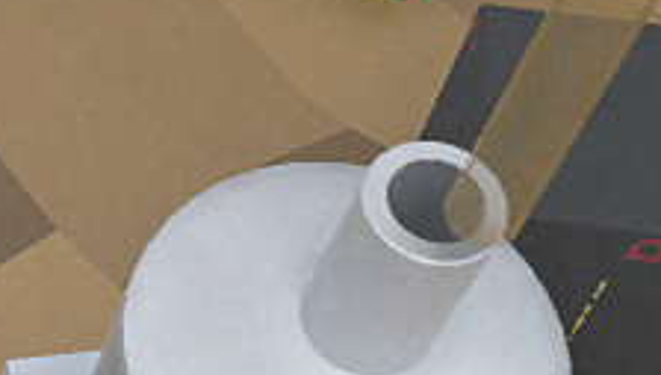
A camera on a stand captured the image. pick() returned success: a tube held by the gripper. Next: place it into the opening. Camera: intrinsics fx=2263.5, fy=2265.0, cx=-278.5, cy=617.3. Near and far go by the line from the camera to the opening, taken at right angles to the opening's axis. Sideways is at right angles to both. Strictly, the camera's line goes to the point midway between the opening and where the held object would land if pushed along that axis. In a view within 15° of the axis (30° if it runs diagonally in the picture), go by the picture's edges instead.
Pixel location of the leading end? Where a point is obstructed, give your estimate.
[482, 214]

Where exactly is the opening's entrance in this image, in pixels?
[436, 200]

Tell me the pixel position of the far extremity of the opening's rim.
[457, 166]

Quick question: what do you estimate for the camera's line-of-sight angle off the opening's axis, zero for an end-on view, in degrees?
39°

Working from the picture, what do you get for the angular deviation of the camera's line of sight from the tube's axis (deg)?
38°

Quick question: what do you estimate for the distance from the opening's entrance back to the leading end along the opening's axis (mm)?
4.3 mm

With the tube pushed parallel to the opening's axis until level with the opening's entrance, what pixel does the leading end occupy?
[471, 232]

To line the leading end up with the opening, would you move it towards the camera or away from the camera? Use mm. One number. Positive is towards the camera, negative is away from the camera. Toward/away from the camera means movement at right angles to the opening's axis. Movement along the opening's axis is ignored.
-1.8

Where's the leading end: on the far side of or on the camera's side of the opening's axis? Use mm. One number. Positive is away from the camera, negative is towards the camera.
-1.8

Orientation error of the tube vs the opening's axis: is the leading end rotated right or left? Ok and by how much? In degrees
Right, 2°

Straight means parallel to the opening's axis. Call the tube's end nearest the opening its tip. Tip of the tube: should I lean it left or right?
Left.

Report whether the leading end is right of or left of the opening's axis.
Right

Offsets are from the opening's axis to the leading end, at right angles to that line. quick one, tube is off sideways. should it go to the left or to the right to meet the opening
to the left

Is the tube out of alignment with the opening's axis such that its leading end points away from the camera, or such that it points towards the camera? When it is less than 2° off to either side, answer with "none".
none
